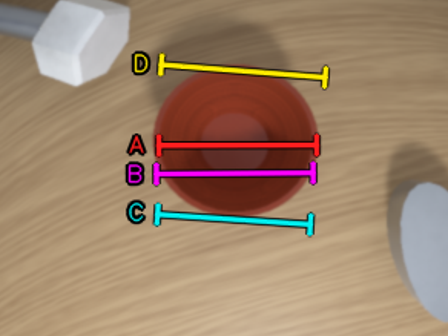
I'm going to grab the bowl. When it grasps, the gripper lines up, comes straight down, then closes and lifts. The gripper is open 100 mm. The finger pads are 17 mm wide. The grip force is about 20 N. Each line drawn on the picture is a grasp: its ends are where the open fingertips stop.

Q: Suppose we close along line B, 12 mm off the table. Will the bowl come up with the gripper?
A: Yes
